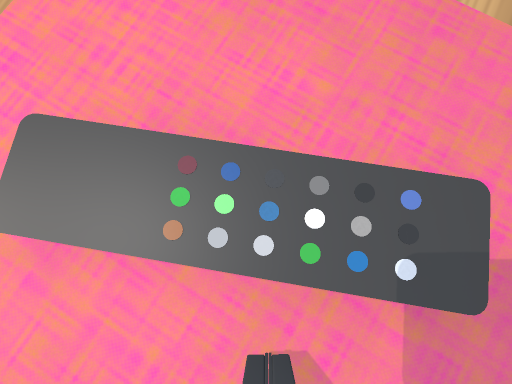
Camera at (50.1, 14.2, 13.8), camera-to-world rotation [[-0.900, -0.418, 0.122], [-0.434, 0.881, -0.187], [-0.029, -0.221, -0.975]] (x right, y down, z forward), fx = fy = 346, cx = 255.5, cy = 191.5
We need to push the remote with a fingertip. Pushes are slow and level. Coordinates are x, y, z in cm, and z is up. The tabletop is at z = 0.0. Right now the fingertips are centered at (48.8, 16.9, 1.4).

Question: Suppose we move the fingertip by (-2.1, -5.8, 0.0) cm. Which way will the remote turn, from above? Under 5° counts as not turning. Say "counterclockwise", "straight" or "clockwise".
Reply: counterclockwise
